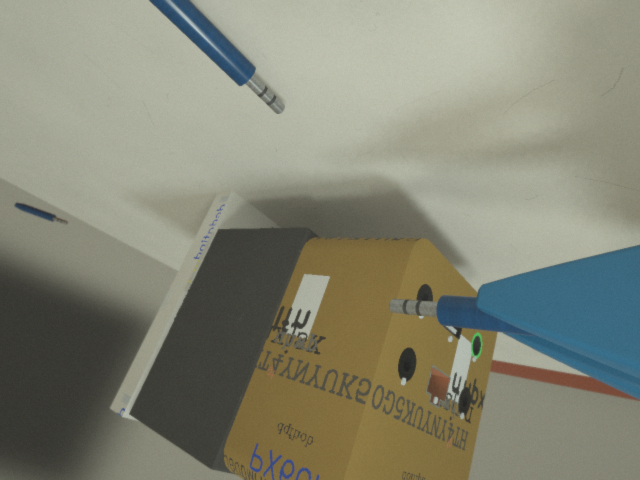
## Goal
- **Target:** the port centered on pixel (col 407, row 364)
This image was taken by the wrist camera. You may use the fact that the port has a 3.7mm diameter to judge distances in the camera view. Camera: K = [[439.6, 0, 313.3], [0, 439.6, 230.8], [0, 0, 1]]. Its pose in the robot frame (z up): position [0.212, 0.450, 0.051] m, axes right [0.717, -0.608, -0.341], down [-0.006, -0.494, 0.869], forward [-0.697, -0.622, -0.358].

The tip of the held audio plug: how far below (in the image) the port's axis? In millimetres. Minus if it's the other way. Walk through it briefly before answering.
Tip at [392, 305], port at [407, 364]
Gap along the axis ≈ 4.9 mm
Pushed straight in, it lands at [375, 303]
Its miss has a component of 54.0 px up in the image
Scale that way ≈ 3.86 px/mm
Offset = 54.0 / 3.86 = 14.0 mm
Final answer: -14.0
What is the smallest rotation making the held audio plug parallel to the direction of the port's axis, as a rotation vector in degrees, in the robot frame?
[0, -1, -2]
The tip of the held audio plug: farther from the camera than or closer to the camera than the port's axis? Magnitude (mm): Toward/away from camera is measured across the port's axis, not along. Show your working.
Tip at [392, 305], port at [407, 364]
Gap along the axis ≈ 4.9 mm
Pushed straight in, it lands at [375, 303]
Its miss has a component of 40.0 px closer to the camera
Scale that way ≈ 2.12 px/mm
Offset = 40.0 / 2.12 = 18.9 mm
Final answer: 18.9 mm closer
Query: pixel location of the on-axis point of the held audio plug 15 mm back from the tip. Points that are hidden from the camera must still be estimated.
[448, 310]
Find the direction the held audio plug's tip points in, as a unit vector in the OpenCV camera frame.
[-0.70, 0.05, 0.71]
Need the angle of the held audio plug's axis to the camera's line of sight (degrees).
55
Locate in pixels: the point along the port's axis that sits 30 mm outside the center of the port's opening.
[521, 391]
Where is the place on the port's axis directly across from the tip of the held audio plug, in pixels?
[423, 368]
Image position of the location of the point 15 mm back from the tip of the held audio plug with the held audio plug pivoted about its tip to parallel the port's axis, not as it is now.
[449, 313]
